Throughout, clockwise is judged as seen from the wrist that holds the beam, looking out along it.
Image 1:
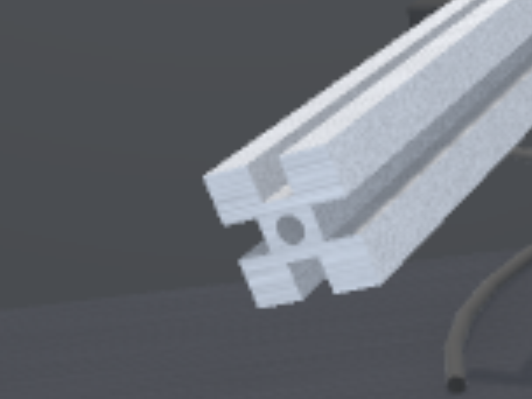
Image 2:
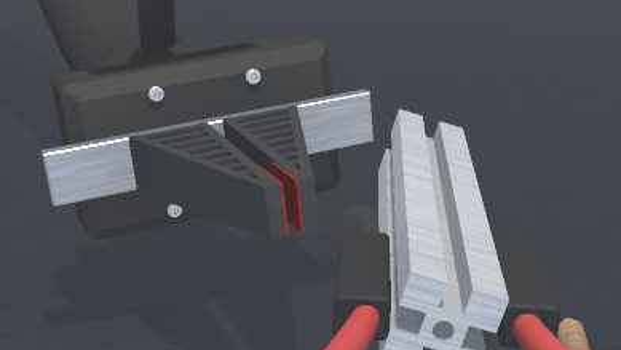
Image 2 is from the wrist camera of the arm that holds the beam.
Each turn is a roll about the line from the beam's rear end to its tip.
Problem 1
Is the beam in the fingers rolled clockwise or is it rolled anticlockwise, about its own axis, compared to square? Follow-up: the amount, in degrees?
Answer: Clockwise, 14°

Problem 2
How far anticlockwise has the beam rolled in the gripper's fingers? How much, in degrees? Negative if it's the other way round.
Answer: -14
